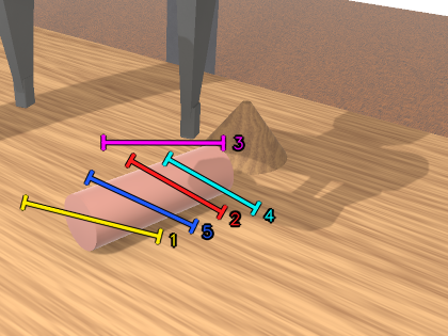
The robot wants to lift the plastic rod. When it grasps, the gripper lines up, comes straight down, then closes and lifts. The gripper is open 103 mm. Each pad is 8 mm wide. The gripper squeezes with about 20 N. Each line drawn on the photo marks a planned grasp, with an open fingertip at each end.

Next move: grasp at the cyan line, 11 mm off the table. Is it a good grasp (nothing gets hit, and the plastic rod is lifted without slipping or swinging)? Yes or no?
Yes
